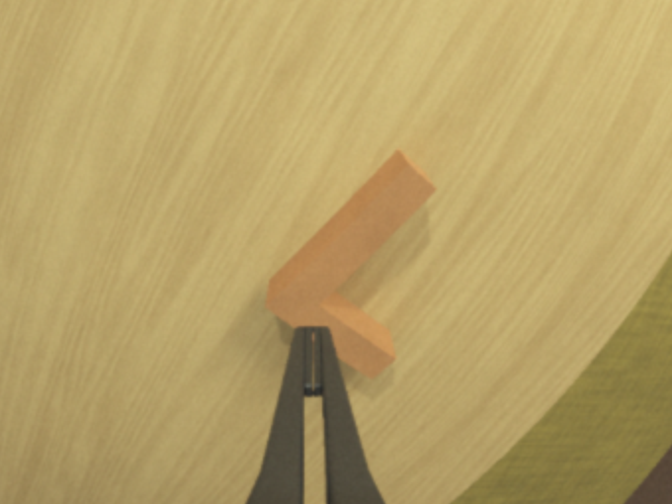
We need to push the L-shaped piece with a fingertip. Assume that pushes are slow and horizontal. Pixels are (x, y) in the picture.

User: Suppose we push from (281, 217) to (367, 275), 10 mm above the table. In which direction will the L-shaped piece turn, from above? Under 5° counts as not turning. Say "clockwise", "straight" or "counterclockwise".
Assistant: clockwise
